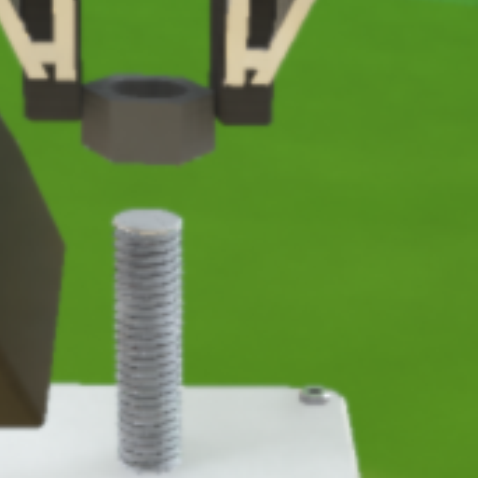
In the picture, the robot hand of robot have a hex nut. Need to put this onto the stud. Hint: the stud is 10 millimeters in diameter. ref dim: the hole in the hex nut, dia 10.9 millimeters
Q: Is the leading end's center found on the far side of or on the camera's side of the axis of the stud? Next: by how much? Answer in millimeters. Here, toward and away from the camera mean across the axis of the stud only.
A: 0.4 mm to the camera's side
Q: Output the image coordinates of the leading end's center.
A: (148, 148)
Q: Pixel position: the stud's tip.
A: (147, 218)
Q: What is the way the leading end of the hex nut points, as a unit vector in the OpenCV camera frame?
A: [-0.08, 0.89, 0.44]
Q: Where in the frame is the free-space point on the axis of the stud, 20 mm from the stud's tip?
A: (146, 79)
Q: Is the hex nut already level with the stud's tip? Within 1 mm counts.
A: no
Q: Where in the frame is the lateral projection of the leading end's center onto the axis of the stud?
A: (146, 148)
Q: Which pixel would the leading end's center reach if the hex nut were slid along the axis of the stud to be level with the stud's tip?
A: (149, 219)
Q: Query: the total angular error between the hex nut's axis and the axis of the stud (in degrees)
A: 0
